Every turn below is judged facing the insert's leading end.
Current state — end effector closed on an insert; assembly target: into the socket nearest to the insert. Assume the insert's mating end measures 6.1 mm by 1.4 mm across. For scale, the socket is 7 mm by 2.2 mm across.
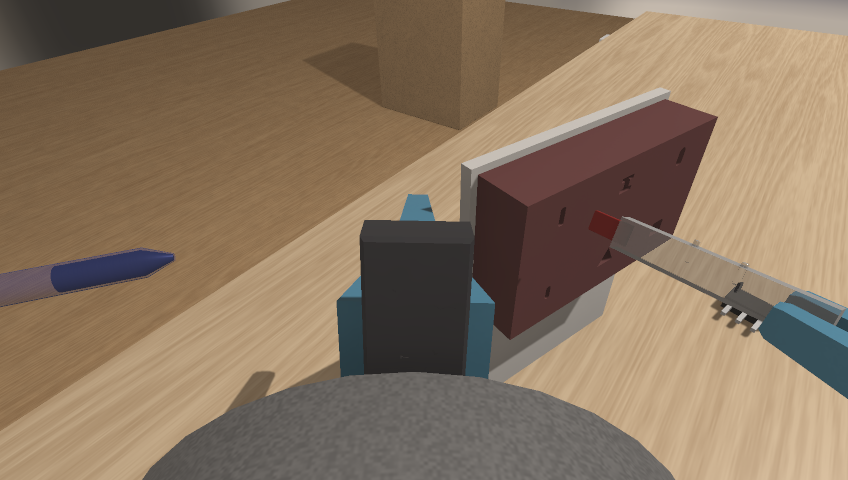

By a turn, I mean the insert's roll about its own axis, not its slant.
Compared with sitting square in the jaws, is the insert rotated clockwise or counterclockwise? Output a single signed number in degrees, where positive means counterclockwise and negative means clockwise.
12
